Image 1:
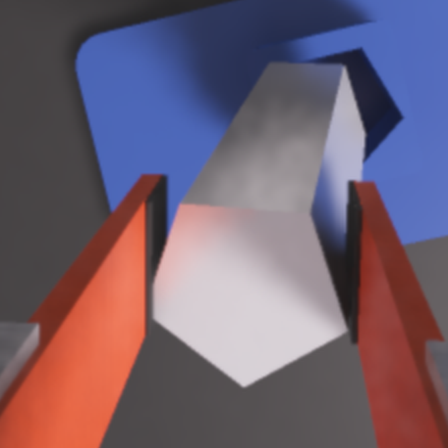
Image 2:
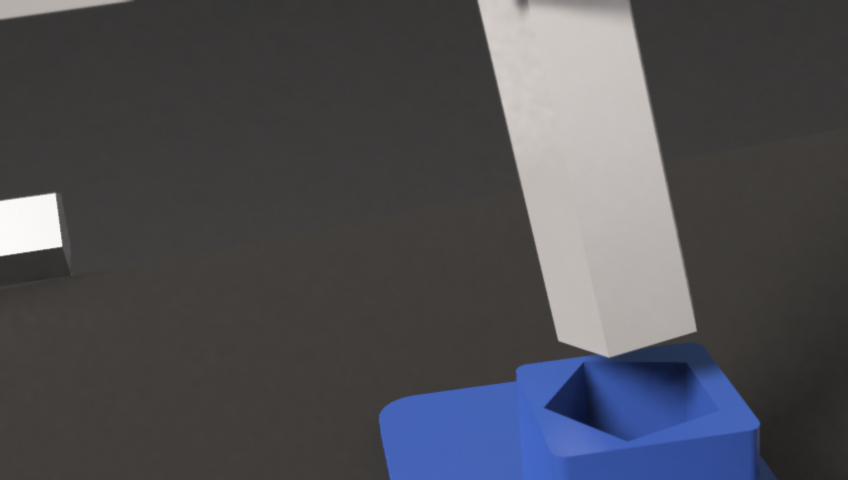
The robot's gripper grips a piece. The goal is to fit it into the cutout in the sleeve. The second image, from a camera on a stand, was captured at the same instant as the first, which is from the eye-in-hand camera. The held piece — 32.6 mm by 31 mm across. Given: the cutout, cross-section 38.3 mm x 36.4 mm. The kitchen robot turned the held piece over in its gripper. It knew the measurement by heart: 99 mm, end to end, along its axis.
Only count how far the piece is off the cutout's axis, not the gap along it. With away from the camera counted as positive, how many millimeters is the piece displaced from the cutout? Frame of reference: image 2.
8 mm

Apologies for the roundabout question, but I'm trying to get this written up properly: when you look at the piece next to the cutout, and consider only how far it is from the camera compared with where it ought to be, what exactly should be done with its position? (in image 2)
Move it closer to the camera

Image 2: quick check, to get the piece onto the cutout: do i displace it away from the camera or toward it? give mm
toward the camera, 8 mm

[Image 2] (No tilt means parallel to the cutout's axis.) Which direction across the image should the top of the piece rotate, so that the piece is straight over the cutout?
Right

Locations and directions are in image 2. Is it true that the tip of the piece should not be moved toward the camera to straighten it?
Yes

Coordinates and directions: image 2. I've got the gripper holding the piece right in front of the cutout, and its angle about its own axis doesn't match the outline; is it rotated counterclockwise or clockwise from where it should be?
It's rotated 14.6° clockwise from where it should be.

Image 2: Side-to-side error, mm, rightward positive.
1 mm

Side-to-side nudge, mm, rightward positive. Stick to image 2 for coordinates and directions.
-1 mm
